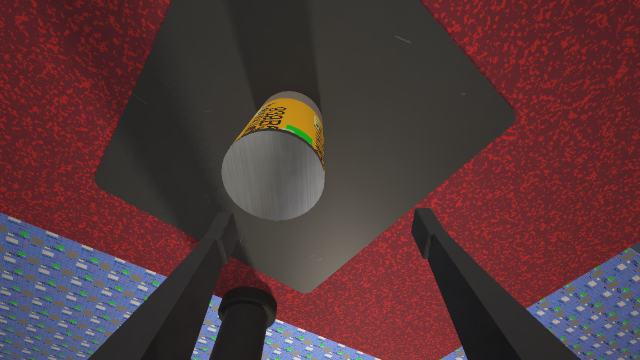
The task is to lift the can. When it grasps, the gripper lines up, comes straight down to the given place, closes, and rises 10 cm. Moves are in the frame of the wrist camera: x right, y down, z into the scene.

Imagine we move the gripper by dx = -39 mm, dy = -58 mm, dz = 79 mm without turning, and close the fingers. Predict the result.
It slips out as the fingers close.
